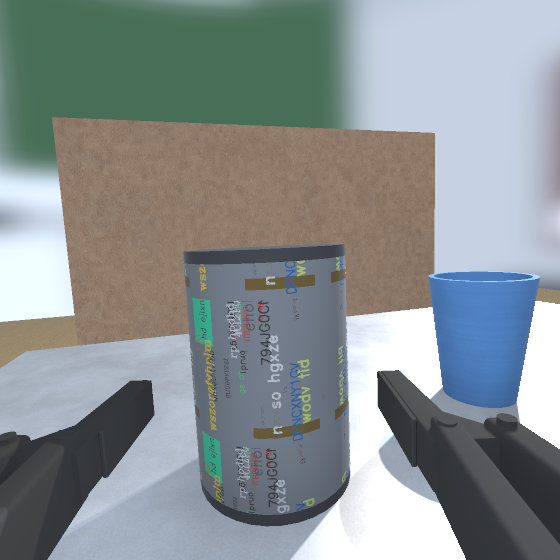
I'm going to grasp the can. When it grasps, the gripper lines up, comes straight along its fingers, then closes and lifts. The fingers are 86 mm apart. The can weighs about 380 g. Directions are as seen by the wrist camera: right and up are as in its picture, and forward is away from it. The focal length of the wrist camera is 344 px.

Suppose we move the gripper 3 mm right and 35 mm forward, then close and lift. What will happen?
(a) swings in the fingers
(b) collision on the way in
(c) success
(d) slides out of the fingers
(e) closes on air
c

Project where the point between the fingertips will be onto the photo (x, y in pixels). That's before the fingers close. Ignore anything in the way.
(274, 369)

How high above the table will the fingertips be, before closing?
51 mm
